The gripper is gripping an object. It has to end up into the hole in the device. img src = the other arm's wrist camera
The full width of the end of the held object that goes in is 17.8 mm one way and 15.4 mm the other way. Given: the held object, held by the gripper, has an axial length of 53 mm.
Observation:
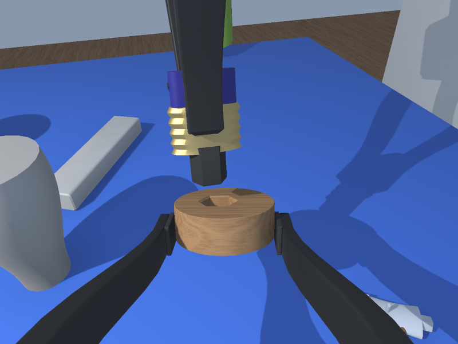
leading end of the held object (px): (209, 180)
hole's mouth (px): (217, 200)
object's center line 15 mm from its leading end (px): (207, 151)
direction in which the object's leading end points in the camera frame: [0.05, 0.94, 0.34]
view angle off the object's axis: 68.9°
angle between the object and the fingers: 0.0°
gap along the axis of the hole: 11.5 mm
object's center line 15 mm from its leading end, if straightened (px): (208, 150)
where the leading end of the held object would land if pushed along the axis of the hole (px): (210, 201)
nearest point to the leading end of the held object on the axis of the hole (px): (217, 179)

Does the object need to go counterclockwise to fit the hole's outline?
No

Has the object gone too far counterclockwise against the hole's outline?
Yes

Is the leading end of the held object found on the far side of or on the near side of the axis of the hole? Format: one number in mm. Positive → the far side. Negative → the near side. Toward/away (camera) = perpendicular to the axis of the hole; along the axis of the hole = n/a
-1.6

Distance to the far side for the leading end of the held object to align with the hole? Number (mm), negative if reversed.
1.6

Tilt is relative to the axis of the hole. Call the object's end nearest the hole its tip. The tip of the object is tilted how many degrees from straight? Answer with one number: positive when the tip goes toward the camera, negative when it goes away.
-7.2°

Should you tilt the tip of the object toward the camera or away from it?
toward

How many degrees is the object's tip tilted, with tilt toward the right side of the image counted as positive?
2.3°

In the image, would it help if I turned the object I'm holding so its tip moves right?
No

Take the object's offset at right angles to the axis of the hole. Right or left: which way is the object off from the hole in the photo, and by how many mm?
Left, 3.9 mm

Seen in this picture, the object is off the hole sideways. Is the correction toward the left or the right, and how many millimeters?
Toward the right, 3.9 mm
